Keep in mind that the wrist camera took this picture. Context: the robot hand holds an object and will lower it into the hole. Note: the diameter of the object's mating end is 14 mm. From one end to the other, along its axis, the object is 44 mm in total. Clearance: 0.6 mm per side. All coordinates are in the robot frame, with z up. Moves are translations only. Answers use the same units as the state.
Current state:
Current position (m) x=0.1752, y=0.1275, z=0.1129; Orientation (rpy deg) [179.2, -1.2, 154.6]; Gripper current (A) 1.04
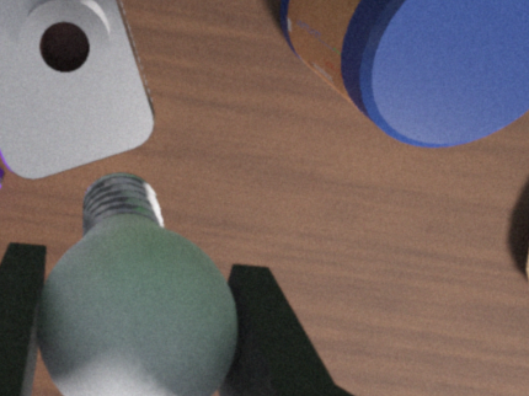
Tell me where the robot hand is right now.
x=0.1752, y=0.1275, z=0.1129
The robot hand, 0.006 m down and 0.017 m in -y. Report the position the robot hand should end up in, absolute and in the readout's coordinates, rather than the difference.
x=0.1752, y=0.1105, z=0.1069
